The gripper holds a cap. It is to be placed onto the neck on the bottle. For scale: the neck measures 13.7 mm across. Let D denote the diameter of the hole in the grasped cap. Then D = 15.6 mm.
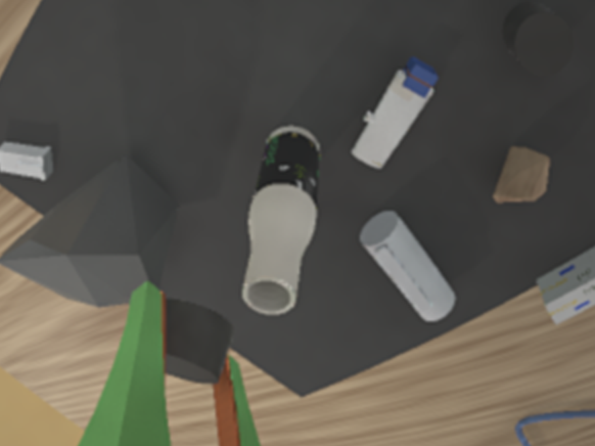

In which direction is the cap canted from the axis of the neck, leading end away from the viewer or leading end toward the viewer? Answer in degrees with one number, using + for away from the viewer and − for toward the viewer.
-20

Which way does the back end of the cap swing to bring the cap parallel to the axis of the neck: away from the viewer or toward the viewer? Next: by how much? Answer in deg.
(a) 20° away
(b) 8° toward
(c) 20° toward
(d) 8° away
c
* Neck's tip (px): (268, 296)
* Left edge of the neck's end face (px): (242, 290)
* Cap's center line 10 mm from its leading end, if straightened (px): (183, 350)

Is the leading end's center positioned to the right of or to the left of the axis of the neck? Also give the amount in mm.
17 mm left

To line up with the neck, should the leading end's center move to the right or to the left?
Right
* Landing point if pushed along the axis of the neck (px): (204, 283)
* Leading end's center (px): (193, 318)

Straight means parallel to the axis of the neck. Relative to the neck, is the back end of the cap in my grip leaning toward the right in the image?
No

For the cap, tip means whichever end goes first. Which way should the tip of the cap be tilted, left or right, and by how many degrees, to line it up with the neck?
Left, 3 degrees
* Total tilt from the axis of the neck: 20°
